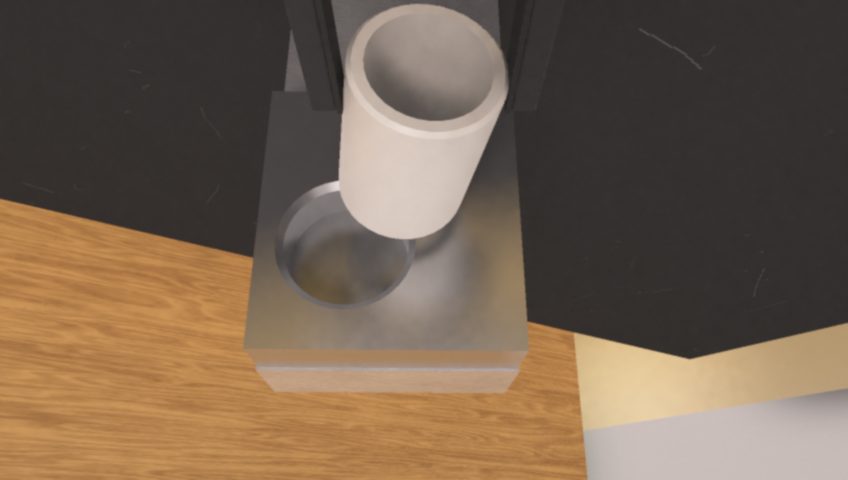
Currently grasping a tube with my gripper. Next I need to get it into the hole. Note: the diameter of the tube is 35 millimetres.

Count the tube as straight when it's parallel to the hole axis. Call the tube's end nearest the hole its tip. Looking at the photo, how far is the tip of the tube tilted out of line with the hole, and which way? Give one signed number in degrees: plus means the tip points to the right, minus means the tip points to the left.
-6°
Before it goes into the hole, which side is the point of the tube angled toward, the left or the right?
It's angled toward the left.
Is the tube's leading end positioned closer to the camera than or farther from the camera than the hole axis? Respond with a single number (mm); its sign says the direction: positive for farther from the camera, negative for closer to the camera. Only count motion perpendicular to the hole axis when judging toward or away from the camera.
12.8
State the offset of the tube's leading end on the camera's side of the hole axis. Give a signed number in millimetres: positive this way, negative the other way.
-12.8
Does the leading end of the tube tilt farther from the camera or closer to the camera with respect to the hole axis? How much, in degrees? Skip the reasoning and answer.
farther, 1°
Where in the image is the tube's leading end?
(401, 181)
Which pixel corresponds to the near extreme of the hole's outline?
(349, 301)
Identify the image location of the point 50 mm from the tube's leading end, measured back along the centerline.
(428, 68)
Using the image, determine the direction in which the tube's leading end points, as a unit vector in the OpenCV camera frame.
[-0.14, 0.40, 0.91]
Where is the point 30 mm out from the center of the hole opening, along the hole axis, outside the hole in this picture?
(335, 191)
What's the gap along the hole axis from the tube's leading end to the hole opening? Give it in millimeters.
9.1 mm
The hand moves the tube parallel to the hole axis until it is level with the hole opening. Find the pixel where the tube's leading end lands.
(401, 197)
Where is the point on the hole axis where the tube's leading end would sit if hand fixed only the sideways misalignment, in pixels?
(342, 228)
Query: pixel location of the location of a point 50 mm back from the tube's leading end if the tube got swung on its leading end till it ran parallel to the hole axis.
(401, 65)
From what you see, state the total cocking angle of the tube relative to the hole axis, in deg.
7°
